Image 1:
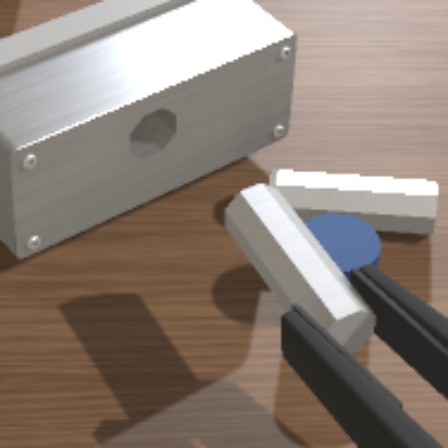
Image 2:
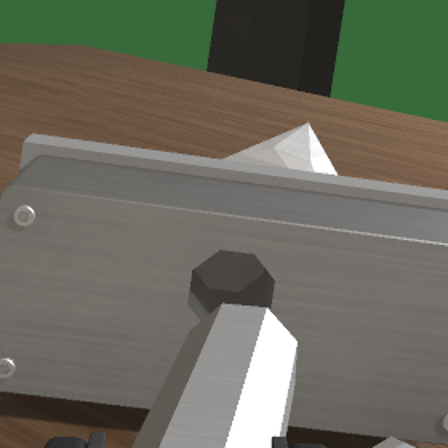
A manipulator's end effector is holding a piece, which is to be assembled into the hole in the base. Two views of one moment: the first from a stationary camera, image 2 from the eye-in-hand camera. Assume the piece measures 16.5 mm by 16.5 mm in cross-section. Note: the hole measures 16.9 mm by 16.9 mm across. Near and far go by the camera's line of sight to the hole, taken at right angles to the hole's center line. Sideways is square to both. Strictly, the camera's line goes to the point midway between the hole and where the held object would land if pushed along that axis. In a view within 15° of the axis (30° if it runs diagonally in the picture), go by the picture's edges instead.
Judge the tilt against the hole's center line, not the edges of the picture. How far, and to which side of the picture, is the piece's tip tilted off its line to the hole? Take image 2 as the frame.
9° to the right
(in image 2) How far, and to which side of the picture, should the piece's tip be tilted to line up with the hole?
9° to the left
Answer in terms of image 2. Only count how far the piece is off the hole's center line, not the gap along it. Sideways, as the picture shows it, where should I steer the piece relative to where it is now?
Further left
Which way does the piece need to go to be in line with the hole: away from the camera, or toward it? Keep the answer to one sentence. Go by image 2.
It needs to go away from the camera.
